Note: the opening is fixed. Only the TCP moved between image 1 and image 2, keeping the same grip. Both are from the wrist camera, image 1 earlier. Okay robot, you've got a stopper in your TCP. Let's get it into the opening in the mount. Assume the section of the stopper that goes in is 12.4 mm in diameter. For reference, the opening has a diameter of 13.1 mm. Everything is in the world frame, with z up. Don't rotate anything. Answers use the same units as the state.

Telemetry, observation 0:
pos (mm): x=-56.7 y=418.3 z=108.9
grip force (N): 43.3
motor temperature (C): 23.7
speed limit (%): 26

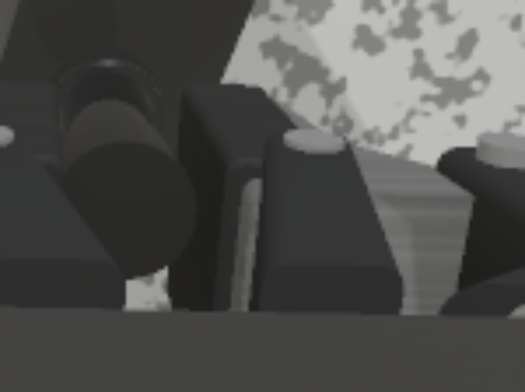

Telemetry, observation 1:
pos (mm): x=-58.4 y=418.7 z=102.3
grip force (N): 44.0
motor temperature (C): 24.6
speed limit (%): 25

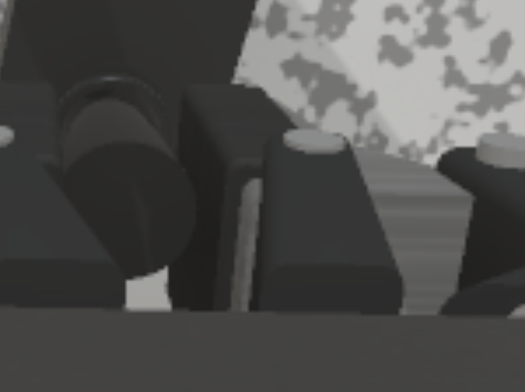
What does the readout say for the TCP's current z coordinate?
102.3
